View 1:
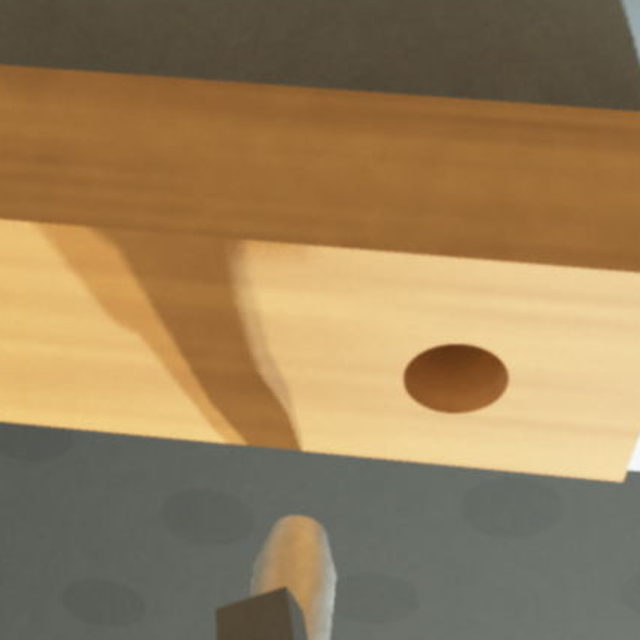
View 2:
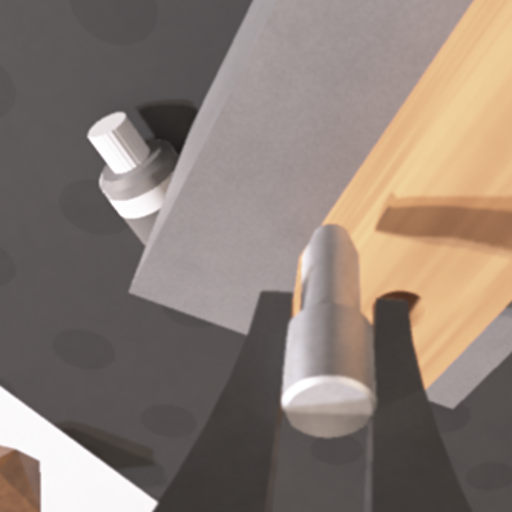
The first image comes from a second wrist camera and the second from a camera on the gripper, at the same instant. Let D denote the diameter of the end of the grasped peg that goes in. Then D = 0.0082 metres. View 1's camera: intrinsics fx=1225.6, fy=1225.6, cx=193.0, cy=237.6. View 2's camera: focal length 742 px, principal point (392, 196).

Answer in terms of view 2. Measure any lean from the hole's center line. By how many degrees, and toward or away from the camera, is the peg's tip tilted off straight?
2 degrees, away from the camera.

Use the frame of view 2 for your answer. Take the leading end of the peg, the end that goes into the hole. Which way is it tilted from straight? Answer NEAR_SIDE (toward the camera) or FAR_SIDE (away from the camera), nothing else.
FAR_SIDE

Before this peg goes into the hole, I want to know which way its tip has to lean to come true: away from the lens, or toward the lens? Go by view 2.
Toward the lens

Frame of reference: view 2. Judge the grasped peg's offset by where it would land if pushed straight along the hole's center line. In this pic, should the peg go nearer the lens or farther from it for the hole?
Farther

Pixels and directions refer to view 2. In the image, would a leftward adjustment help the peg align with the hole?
No

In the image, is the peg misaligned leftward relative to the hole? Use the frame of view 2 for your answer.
Yes

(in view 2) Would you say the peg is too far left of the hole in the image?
Yes

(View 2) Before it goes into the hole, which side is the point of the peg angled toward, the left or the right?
It's angled toward the left.
